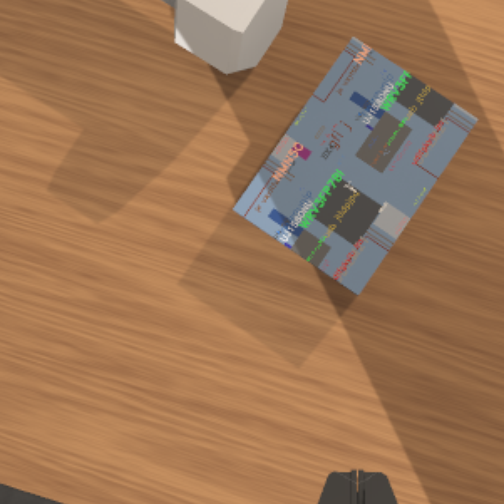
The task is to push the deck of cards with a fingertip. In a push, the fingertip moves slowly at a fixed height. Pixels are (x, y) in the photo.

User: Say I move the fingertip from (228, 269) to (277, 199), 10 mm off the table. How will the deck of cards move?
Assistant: It slides, and turns clockwise by about 10° (seen from above).
